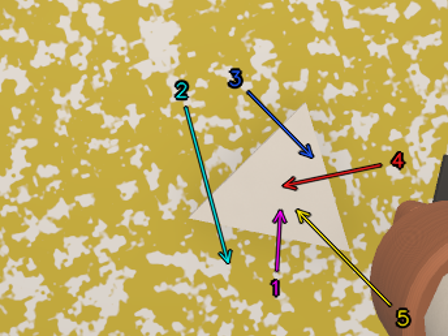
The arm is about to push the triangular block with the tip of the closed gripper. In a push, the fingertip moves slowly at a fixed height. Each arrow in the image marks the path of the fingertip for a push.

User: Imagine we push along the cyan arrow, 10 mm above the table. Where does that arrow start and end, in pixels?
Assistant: From (185, 107) to (228, 262)

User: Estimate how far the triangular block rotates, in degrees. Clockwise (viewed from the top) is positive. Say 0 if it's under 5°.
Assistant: -35
